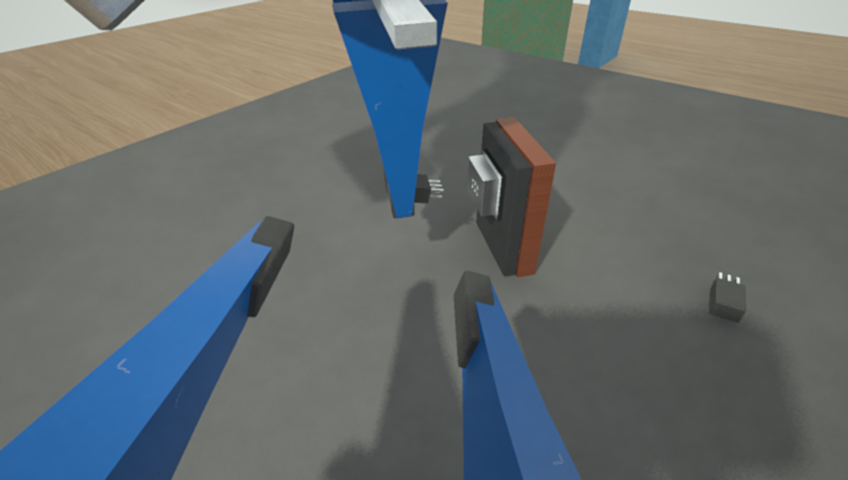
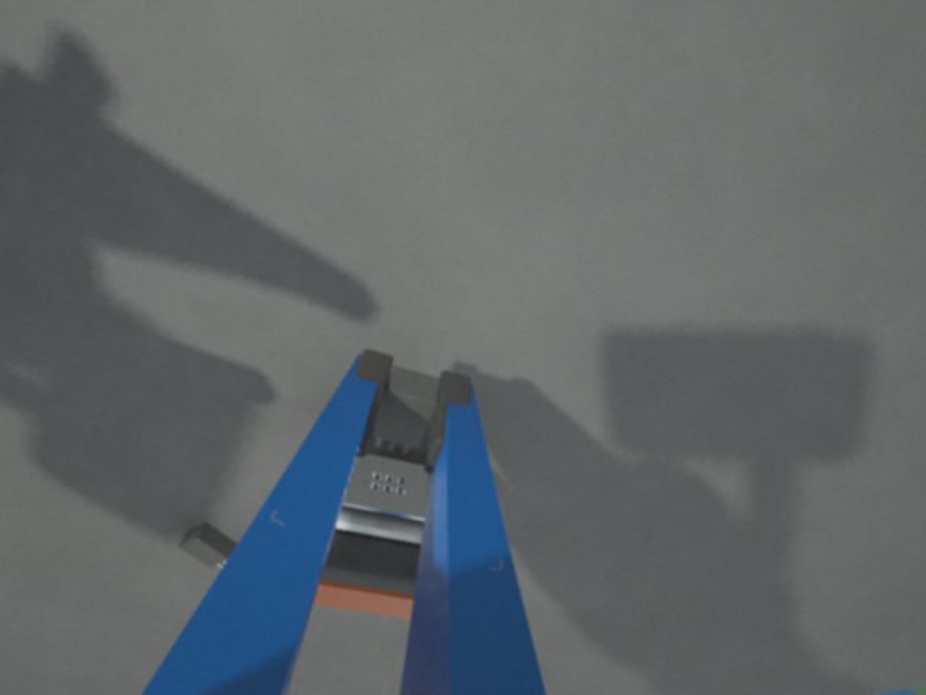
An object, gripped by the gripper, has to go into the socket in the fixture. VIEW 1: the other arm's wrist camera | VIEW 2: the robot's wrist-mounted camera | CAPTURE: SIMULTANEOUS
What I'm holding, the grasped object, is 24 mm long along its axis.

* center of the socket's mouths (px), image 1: (474, 186)
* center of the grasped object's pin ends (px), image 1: (440, 189)
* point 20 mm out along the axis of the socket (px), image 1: (433, 191)
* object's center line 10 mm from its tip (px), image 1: (419, 188)
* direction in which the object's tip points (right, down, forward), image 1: [0.97, 0.03, 0.25]
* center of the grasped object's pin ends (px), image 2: (391, 443)
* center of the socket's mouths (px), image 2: (388, 483)
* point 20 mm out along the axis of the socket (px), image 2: (406, 431)
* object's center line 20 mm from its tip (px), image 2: (410, 394)
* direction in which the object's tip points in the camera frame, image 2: [-0.31, 0.69, 0.65]
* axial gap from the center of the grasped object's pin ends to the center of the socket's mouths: 17.1 mm
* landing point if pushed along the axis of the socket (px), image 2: (378, 487)
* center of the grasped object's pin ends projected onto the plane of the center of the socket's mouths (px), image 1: (476, 185)
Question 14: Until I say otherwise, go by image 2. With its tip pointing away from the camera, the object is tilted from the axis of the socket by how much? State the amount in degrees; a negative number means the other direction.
11
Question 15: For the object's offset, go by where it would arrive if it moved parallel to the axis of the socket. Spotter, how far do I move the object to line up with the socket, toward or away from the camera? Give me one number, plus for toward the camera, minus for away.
-2.5 mm
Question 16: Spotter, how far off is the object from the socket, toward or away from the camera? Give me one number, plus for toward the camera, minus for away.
+2.5 mm
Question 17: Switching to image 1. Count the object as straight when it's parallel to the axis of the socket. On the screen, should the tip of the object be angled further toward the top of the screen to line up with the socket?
Yes
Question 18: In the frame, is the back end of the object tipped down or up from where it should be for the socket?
up
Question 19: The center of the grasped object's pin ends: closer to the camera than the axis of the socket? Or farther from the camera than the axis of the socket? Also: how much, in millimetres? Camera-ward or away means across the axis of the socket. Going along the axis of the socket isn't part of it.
closer, 3.5 mm
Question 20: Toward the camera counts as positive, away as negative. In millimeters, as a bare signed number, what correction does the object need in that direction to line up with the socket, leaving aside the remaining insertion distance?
-3.5
